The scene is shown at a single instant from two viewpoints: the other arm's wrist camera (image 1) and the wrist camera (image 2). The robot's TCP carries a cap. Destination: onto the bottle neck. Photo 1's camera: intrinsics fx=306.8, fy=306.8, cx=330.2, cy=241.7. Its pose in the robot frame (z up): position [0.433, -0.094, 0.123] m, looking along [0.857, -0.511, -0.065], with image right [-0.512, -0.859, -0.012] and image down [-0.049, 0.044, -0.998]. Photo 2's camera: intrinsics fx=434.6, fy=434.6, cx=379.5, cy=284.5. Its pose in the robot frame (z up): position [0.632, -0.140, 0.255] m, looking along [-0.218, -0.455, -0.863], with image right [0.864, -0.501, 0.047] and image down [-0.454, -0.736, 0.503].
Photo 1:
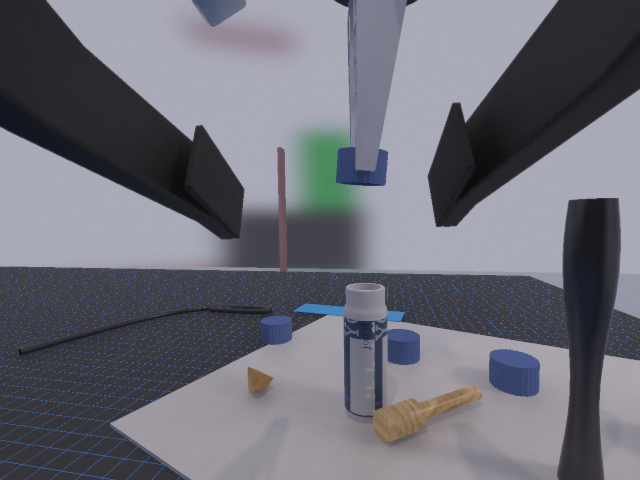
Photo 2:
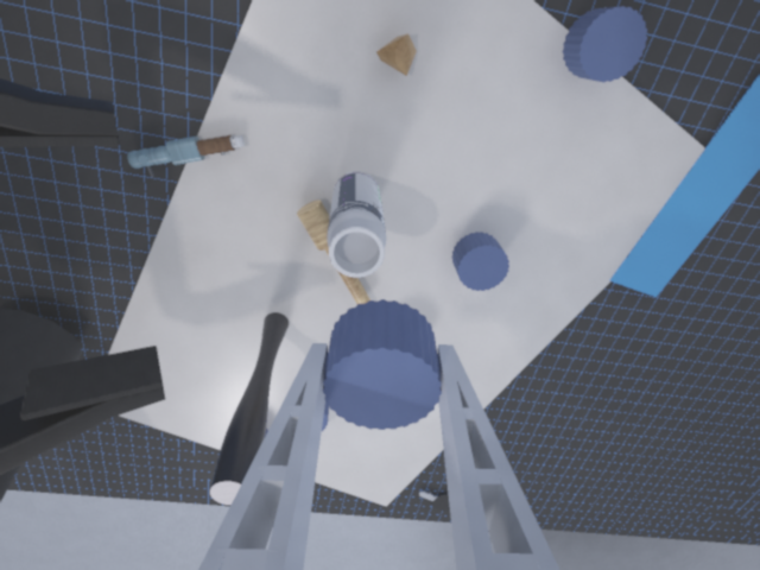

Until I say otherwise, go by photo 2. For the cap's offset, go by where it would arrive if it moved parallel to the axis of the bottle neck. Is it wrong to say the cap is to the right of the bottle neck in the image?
No
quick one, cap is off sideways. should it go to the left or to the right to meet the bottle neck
to the left
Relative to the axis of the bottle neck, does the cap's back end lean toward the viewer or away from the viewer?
Away
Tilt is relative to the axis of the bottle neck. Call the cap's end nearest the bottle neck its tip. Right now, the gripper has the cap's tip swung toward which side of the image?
Right
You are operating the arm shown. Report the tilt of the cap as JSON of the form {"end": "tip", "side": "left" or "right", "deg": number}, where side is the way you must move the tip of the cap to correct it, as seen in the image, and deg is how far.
{"end": "tip", "side": "left", "deg": 3.5}
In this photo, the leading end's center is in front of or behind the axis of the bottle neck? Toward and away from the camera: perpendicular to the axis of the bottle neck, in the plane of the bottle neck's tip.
In front
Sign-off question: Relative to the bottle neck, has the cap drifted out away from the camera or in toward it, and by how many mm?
In toward the camera, 1.5 mm
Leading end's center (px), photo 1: (360, 184)
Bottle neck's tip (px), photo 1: (365, 286)
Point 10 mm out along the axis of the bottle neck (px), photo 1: (365, 271)
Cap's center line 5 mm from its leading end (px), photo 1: (361, 176)
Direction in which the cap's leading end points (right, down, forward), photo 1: [-0.06, 0.99, 0.12]
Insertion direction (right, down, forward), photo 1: [0.01, 1.00, 0.06]
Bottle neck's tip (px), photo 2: (356, 253)
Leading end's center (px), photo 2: (382, 341)
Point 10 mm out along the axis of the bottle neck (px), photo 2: (356, 263)
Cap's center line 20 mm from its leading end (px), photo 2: (382, 390)
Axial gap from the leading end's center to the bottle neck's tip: 66.0 mm
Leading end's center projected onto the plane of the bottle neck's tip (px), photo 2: (374, 249)
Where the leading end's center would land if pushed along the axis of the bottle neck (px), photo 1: (361, 284)
